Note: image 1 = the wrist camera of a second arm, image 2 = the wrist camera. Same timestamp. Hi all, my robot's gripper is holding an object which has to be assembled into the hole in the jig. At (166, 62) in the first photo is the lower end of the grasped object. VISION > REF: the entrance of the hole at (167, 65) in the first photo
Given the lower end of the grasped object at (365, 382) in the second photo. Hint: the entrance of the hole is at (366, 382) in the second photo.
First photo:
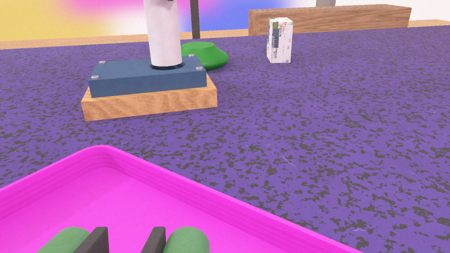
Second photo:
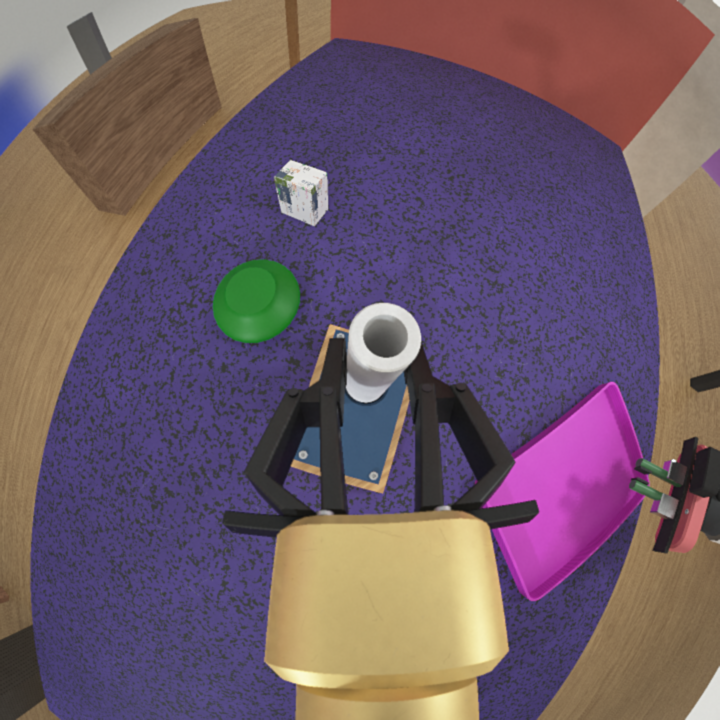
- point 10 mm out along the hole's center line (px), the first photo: (166, 55)
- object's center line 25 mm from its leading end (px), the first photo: (164, 36)
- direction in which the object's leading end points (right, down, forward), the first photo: [0.02, 0.90, 0.44]
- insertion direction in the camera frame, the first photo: [0.02, 0.89, 0.45]
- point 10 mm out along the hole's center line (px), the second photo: (367, 380)
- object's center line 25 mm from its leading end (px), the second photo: (368, 375)
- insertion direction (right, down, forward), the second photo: [-0.06, 0.24, 0.97]
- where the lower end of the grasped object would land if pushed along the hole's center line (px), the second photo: (365, 382)
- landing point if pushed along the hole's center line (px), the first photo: (167, 65)

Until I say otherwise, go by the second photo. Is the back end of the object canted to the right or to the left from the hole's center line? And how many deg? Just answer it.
0.2° left
